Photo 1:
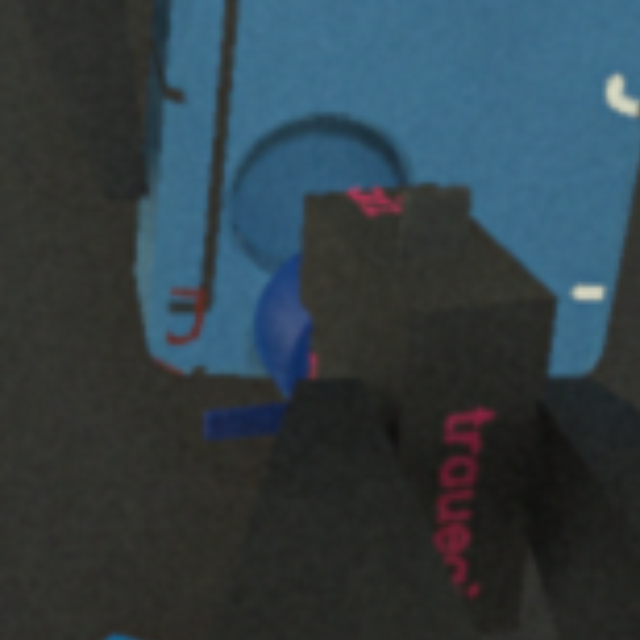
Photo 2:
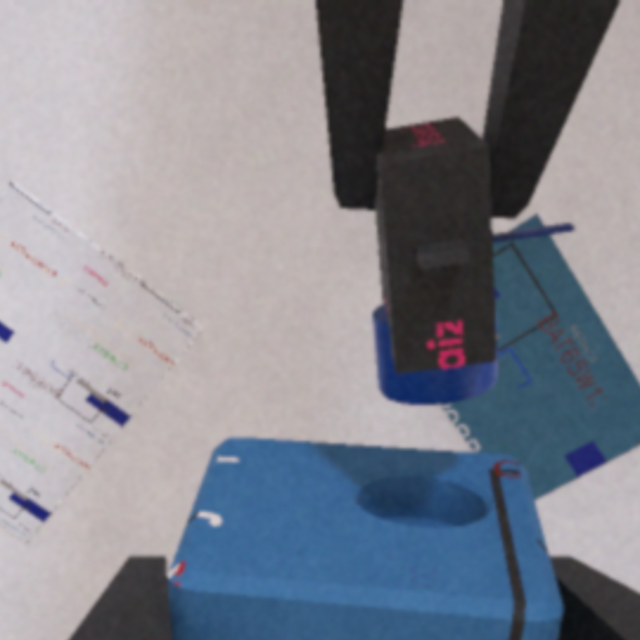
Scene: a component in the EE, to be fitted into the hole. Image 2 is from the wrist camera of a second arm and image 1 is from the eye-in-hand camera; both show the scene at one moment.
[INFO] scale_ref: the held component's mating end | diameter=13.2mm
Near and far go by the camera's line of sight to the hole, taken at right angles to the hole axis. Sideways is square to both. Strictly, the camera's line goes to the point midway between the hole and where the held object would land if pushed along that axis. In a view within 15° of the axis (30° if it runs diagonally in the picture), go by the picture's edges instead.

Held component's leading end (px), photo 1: x=332, y=313
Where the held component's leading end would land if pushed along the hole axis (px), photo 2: x=425, y=482
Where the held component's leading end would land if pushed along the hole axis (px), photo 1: x=309, y=254
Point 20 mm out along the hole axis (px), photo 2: x=443, y=327
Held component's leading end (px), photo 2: x=437, y=385
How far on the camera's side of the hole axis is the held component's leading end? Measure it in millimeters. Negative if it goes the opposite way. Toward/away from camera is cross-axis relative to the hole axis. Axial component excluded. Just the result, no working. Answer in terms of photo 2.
-4
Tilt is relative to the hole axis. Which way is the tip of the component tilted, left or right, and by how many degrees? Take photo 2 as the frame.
Right, 9.9 degrees
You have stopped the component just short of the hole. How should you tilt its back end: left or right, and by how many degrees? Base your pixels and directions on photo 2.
Right, 9.9°
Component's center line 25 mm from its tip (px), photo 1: x=456, y=468
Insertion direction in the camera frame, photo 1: [-0.03, -0.47, 0.88]
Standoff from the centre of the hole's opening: 12 mm
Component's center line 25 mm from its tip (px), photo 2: x=423, y=155
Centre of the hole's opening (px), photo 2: x=421, y=496
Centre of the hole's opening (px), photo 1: x=321, y=206
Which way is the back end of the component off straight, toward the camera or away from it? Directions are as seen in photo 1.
Away from the camera, by 4.6°.
